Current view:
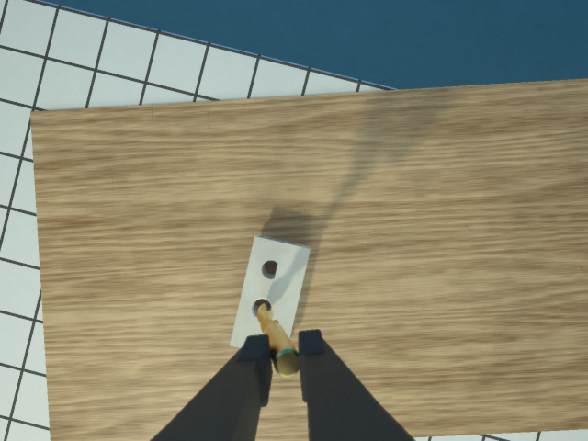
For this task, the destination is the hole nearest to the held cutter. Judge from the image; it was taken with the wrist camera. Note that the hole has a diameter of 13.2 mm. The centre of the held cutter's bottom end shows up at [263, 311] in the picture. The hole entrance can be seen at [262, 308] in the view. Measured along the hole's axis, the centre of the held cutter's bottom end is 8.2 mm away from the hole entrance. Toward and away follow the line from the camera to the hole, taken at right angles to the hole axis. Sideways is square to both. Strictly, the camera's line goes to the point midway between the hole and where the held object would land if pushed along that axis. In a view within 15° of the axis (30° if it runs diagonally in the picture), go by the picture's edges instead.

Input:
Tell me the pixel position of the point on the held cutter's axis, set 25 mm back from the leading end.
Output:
[267, 319]

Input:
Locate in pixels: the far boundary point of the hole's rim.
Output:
[258, 317]

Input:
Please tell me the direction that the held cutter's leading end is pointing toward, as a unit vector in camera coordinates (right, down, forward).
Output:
[-0.17, 0.07, 0.98]

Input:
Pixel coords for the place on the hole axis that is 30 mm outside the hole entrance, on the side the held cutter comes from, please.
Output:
[257, 321]

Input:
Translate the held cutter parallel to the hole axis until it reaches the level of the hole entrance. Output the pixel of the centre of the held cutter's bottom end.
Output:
[264, 308]

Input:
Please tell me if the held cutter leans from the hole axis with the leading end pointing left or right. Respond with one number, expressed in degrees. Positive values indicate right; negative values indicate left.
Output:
-8

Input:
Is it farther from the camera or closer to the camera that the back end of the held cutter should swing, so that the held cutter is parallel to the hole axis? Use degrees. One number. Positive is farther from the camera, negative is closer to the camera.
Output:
8
